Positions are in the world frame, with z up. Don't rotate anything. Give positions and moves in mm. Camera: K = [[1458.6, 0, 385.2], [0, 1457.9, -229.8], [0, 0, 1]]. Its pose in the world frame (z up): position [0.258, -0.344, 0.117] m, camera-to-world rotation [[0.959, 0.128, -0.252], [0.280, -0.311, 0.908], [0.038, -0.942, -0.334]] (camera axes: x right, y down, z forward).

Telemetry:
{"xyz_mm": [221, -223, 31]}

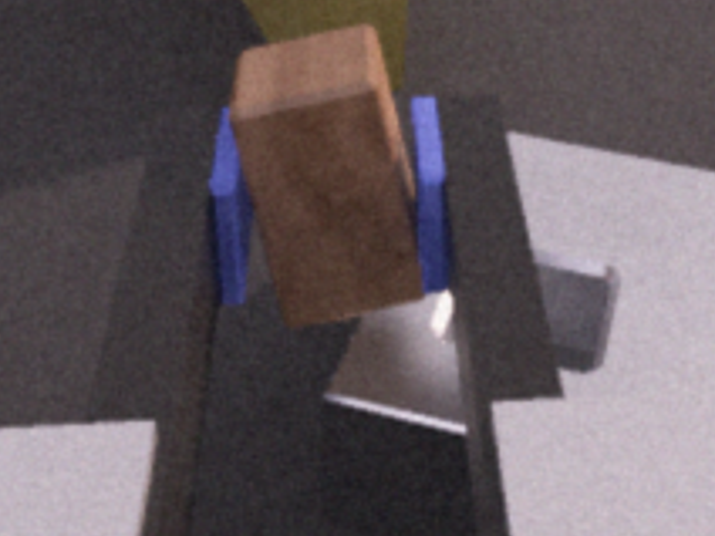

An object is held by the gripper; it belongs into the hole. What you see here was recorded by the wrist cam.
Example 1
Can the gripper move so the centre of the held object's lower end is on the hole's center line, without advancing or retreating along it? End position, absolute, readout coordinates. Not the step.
[237, -215, 31]
